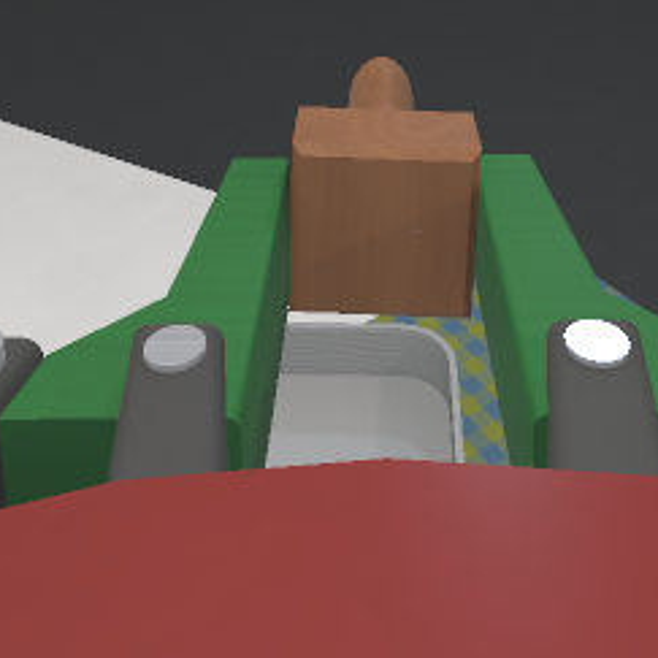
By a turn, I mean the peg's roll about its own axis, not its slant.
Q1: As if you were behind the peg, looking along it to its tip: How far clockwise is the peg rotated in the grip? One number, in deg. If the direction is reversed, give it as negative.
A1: +3
